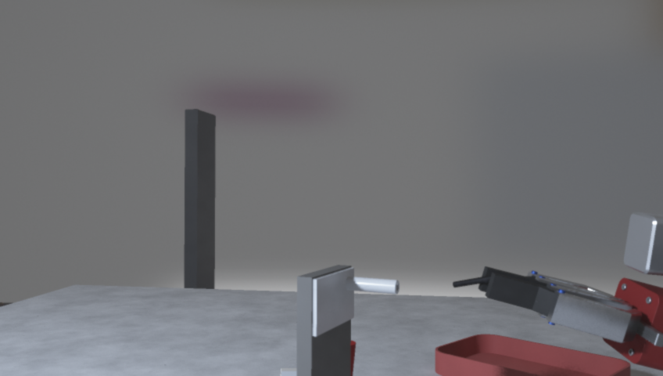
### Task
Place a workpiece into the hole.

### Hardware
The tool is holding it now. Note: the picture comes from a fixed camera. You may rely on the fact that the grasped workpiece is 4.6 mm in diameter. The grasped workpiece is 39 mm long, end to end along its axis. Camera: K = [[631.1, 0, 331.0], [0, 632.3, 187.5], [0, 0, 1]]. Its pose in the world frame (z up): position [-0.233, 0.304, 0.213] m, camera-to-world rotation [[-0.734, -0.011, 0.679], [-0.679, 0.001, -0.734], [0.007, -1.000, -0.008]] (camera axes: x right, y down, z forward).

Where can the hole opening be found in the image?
(397, 287)
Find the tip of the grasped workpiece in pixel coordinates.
(454, 284)
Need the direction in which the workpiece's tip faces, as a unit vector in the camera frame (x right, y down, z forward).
[-0.57, 0.24, 0.78]
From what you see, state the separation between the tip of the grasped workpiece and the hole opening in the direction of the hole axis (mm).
38.0 mm
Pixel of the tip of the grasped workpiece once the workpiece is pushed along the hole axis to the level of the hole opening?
(405, 281)
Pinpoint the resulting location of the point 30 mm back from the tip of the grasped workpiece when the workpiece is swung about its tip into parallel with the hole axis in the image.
(494, 287)
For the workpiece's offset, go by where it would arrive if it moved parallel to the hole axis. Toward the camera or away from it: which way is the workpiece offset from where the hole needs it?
Away
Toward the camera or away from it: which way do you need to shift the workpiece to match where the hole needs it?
Toward
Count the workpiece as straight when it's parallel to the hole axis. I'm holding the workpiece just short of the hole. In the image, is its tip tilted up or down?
Down
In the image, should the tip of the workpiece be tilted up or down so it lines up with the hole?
up
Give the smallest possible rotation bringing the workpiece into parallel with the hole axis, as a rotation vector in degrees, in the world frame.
[5, -15, 29]
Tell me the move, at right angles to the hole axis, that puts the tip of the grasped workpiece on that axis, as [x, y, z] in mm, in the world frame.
[-6.5, 19.5, -1.7]
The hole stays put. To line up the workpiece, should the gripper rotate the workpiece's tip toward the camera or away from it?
Rotate the tip 31° toward the camera.
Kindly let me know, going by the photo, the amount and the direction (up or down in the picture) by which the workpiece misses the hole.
Up, 5.1 mm
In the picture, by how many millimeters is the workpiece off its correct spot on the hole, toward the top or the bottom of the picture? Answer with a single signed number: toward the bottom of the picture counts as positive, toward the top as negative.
-5.1 mm
